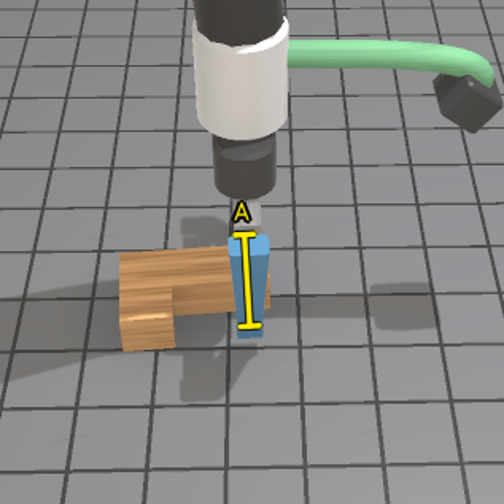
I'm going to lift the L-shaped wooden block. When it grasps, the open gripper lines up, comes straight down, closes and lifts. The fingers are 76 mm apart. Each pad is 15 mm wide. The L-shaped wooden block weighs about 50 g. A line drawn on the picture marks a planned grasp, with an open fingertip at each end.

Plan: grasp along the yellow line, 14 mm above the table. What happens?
It's held firmly, and lifts cleanly.
